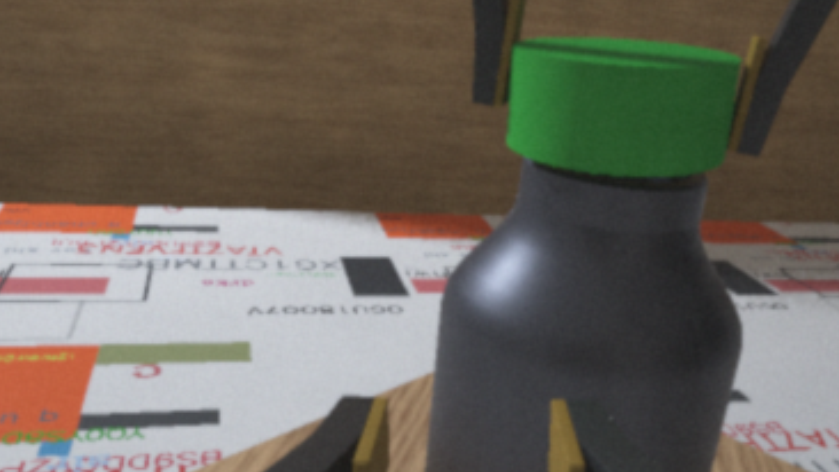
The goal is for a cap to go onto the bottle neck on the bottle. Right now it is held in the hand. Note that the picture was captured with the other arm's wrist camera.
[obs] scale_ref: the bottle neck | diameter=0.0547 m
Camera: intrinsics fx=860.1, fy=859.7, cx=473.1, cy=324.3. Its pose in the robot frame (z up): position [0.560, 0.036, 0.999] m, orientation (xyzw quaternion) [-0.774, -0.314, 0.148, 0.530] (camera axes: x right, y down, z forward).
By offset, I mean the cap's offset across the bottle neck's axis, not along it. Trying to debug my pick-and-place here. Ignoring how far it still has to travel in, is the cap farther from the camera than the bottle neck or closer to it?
Closer
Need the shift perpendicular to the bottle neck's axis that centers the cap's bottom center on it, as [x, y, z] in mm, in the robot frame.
[-4.4, 10.0, 0.0]
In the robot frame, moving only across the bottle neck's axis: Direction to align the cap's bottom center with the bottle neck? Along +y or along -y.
+y
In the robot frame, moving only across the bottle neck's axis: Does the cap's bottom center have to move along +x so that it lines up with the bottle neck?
no
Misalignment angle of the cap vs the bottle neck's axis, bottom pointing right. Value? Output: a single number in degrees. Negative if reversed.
3
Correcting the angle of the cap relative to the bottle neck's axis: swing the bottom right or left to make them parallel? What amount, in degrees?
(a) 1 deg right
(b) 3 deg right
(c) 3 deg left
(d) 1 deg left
c
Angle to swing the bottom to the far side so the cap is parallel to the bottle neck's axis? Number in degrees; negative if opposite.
-2
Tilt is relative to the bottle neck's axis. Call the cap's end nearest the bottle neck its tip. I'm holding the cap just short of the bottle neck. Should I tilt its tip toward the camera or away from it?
Toward the camera.
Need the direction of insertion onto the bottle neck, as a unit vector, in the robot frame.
[0.00, 0.00, -1.00]
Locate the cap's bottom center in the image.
(614, 148)
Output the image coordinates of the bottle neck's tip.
(615, 162)
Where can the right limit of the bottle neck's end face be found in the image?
(705, 175)
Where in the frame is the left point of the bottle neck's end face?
(528, 150)
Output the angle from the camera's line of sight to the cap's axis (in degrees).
78 deg
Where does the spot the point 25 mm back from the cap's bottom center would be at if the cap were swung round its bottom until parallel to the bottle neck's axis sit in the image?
(629, 56)
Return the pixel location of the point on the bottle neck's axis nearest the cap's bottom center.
(619, 142)
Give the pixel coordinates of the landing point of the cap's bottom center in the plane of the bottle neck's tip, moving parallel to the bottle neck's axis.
(610, 169)
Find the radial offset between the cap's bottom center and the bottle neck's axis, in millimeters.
10.9 mm
